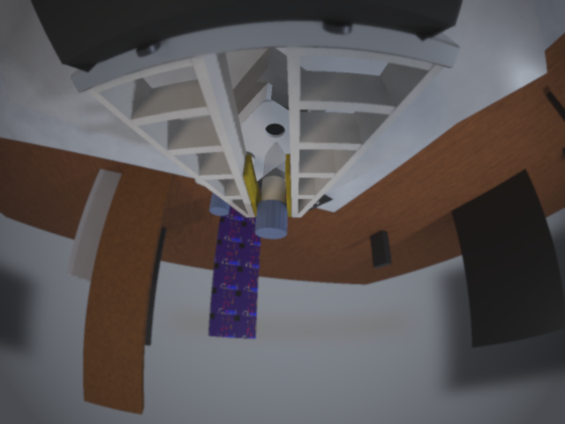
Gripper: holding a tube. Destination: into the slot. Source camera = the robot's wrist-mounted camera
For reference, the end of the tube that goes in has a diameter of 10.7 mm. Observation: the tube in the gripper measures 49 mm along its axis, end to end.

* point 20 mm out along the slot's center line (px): [273, 158]
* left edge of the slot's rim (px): [264, 130]
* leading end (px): [276, 143]
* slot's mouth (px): [275, 130]

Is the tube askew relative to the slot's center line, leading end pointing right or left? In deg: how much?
right, 1°
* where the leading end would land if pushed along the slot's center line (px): [277, 128]

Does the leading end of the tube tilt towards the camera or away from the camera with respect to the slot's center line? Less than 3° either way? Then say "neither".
neither

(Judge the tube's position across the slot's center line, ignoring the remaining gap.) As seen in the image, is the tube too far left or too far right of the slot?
Too far right
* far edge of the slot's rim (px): [274, 137]
